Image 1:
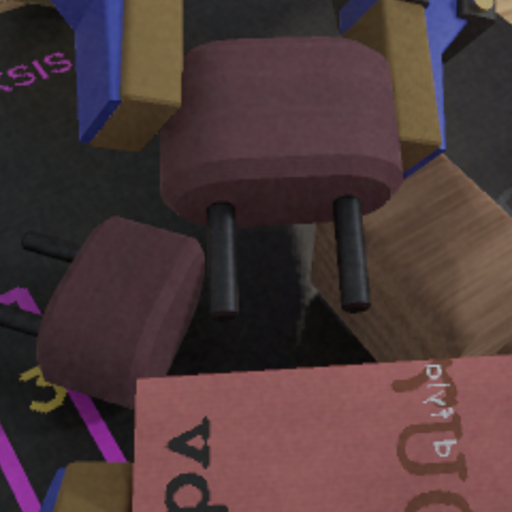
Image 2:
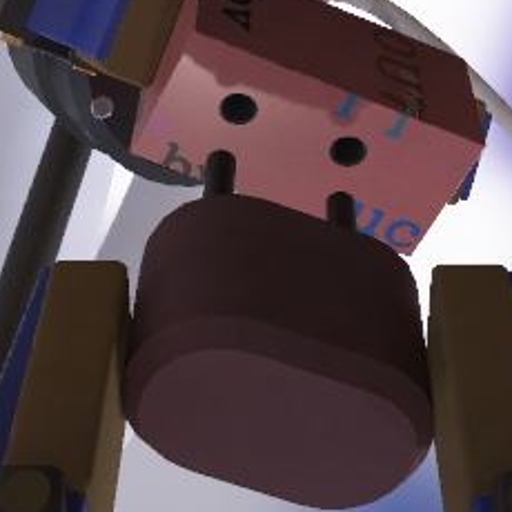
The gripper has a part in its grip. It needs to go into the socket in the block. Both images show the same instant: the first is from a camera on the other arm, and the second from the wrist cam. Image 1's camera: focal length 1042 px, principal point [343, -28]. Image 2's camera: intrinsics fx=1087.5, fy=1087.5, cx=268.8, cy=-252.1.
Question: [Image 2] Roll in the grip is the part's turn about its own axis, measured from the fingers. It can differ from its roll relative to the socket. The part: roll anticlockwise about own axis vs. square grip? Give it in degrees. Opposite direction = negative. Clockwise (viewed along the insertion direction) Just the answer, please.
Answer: -23
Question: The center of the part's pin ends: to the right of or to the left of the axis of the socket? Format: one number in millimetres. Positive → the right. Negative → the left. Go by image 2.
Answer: -1.9
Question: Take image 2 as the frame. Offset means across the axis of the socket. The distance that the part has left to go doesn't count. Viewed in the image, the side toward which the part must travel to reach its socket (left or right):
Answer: Right
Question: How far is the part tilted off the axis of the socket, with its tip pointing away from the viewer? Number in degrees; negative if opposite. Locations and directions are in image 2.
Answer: +1
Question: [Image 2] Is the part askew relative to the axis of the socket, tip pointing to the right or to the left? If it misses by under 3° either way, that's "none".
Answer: none
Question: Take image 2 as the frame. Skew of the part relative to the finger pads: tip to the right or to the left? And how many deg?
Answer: 0°
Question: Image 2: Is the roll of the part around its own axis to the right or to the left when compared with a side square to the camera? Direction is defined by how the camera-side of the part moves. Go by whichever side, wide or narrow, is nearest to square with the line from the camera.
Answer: Right
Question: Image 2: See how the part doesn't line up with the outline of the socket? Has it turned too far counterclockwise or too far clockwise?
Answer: counterclockwise
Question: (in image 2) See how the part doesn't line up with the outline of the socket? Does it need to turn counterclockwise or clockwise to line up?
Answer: clockwise
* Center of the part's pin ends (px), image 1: [290, 314]
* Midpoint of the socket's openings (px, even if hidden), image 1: [305, 391]
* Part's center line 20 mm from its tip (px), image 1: [282, 181]
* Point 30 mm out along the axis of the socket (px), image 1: [295, 185]
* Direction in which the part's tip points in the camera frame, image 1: [0.09, 0.84, -0.54]
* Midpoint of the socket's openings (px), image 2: [293, 130]
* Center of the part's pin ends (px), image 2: [281, 180]
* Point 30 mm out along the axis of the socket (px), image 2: [295, 288]
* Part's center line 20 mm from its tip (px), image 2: [279, 290]
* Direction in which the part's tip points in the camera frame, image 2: [0.02, -0.35, 0.94]
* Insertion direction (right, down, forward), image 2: [0.01, -0.36, 0.93]
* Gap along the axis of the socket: 10.4 mm
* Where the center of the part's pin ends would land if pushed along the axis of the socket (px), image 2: [281, 131]
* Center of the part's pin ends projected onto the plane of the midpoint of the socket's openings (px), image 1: [294, 390]
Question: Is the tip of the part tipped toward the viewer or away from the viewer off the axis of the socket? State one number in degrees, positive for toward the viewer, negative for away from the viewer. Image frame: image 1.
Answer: +1
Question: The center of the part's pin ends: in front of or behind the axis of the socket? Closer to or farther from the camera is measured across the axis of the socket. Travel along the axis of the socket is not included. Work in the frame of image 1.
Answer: In front
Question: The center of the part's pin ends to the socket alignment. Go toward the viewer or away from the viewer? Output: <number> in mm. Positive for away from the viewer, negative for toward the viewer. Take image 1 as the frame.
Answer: +1.1
